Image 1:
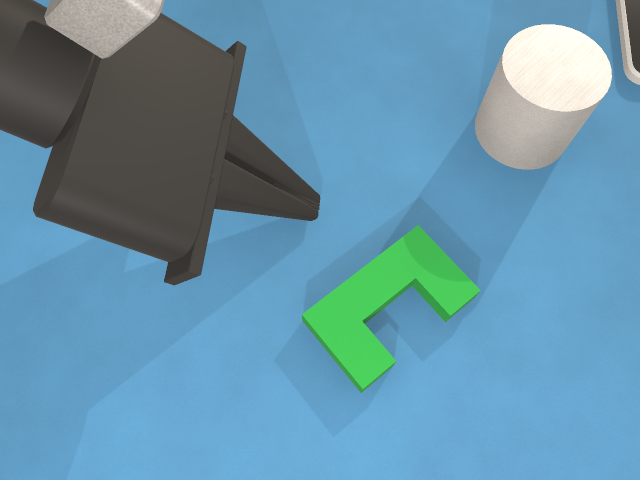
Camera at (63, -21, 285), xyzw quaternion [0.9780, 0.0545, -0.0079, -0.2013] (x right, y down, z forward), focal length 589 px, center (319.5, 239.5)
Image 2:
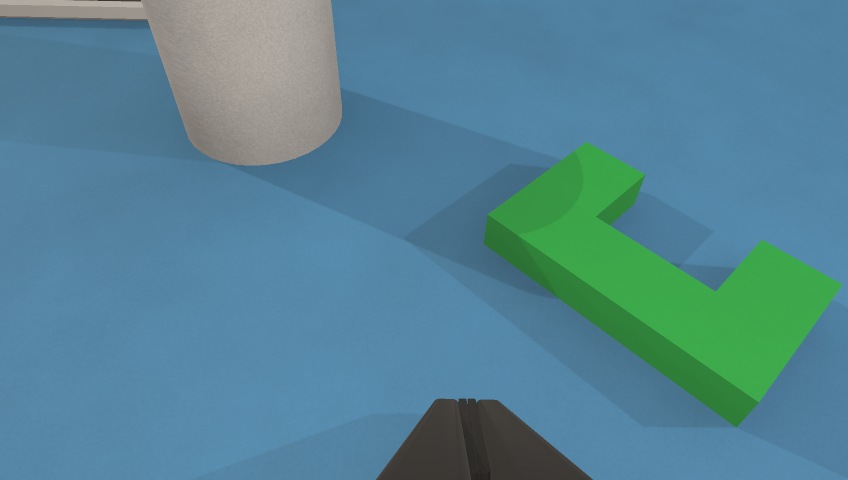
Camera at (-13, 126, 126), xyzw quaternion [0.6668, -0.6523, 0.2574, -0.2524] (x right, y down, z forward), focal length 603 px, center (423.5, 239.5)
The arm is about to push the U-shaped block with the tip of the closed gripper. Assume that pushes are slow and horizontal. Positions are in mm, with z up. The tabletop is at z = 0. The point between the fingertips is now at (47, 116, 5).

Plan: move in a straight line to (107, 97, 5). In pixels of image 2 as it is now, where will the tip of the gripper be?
(526, 216)

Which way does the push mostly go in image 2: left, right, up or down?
up

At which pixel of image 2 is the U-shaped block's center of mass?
(643, 269)

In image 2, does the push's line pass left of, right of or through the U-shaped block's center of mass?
Left of it

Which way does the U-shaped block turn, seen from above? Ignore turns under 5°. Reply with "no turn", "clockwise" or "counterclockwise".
clockwise
